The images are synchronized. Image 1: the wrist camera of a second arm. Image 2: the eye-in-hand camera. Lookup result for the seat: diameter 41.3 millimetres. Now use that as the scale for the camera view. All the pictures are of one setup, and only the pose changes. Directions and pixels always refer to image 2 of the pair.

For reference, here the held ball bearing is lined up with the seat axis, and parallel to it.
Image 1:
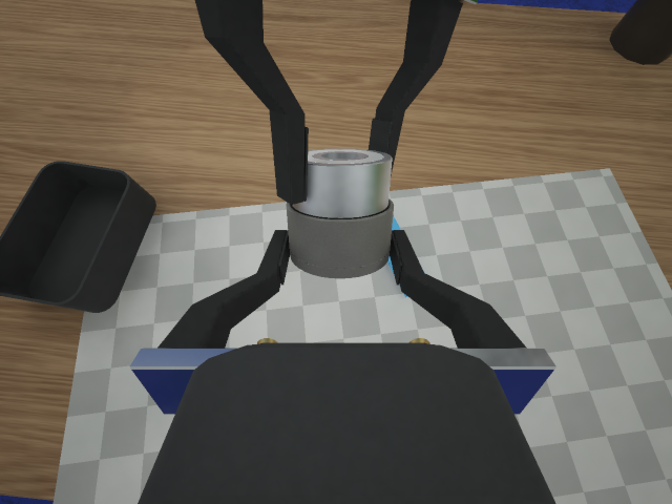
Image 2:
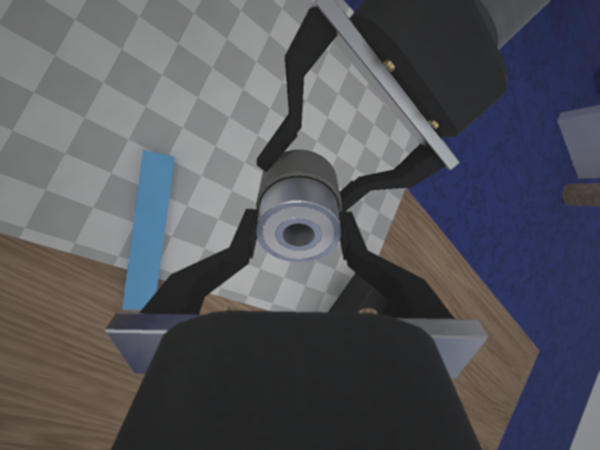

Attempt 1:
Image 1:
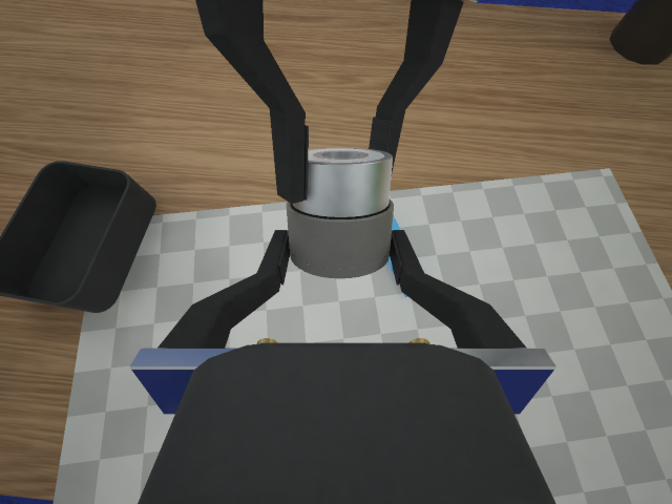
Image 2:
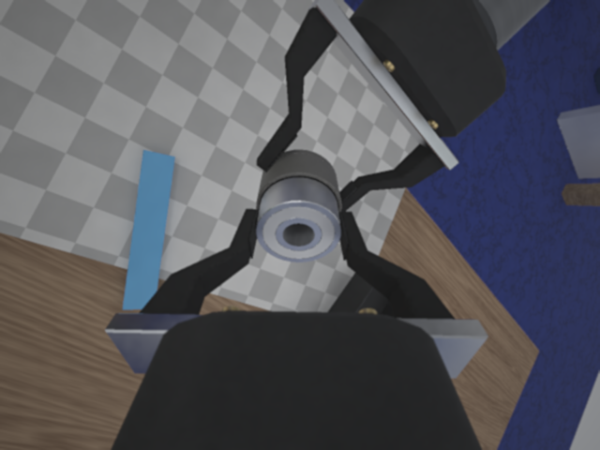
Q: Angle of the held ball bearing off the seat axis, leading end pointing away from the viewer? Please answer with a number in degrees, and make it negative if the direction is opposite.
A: 0

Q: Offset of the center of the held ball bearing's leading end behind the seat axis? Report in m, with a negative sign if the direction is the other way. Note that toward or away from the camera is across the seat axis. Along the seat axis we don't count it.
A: -0.0002
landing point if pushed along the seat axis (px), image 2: (298, 209)
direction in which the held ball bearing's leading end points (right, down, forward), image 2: [0.00, -0.67, 0.74]

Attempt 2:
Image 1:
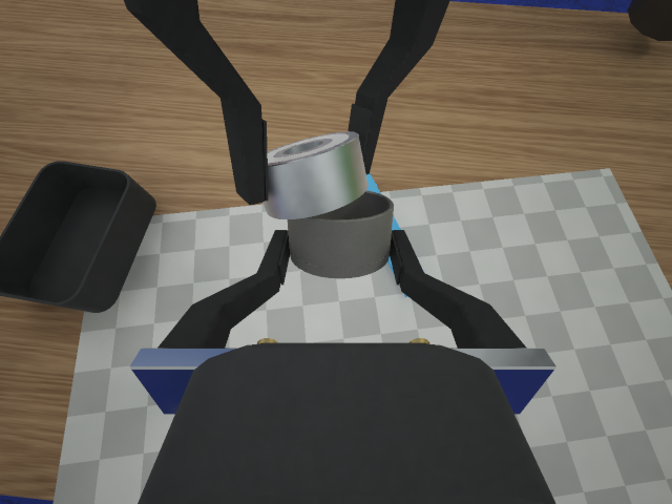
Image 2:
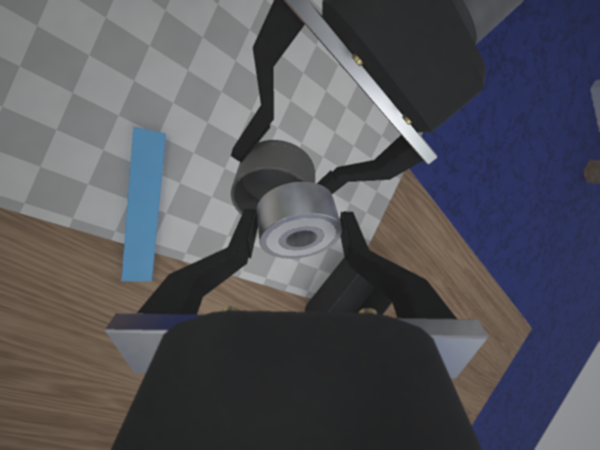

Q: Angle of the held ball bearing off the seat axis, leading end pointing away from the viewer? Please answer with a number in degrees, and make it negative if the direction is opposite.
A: -6

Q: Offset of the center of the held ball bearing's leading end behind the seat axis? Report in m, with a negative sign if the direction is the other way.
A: -0.0019
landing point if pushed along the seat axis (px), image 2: (296, 202)
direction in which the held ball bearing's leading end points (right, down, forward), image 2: [-0.16, -0.82, 0.55]

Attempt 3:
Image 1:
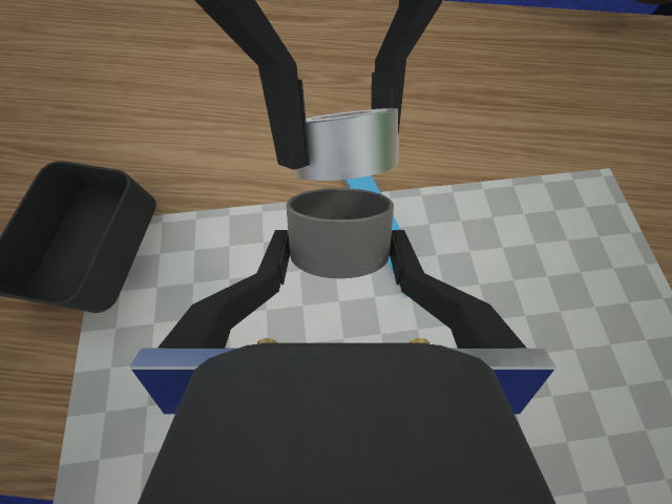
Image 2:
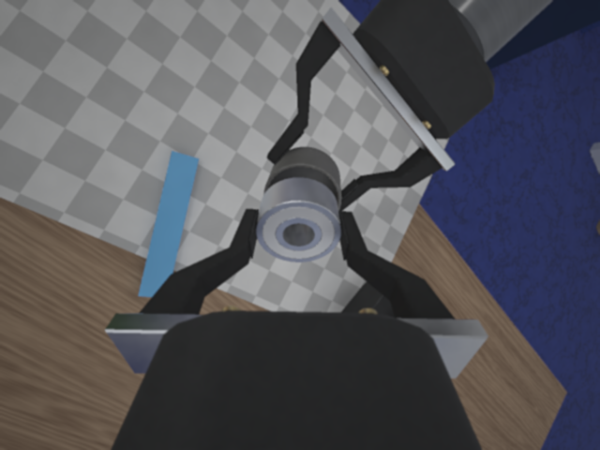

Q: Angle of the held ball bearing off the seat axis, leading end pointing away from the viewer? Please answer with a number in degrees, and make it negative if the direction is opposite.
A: -4

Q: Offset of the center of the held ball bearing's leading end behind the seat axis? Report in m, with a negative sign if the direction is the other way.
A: -0.0030
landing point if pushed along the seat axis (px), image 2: (301, 195)
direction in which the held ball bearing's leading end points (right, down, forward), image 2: [0.00, -0.67, 0.74]

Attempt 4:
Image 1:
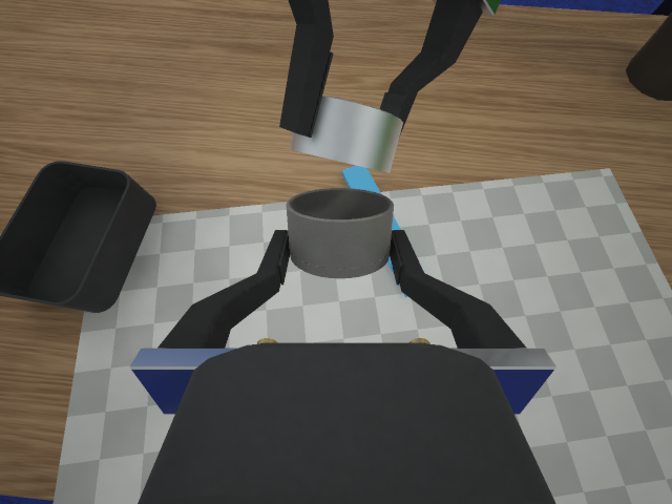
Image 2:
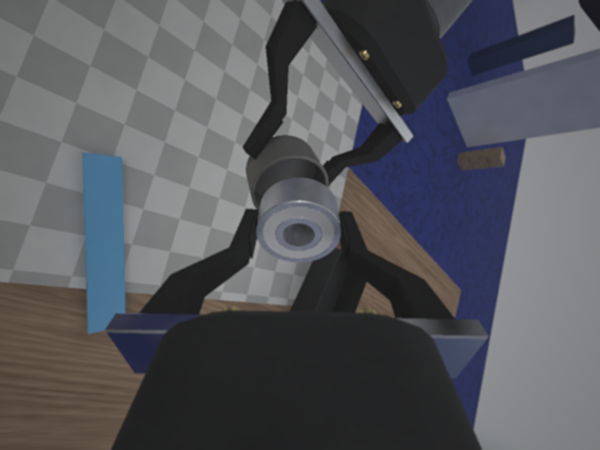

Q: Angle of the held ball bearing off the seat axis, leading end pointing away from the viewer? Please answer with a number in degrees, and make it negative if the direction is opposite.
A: 7

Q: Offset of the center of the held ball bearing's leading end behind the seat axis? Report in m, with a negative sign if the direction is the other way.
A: 0.0001
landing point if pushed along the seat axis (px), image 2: (291, 192)
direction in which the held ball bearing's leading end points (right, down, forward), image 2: [0.00, -0.67, 0.74]

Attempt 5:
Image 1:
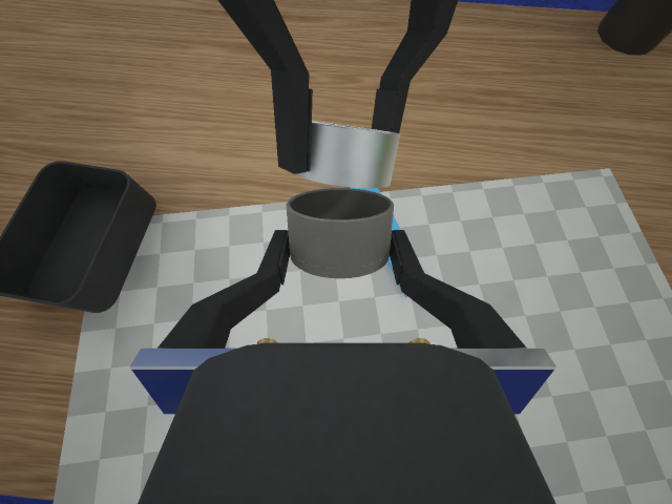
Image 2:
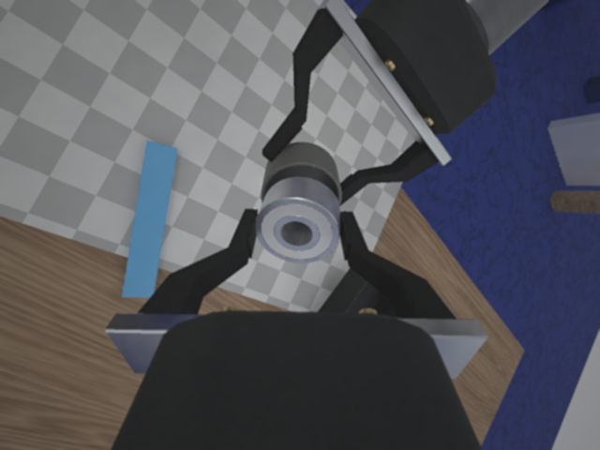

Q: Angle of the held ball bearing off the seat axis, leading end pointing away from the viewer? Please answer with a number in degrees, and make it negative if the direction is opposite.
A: 3

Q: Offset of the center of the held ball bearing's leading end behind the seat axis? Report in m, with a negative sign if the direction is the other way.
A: -0.0004
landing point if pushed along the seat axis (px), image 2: (301, 198)
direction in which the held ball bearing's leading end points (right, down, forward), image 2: [0.13, -0.63, 0.77]
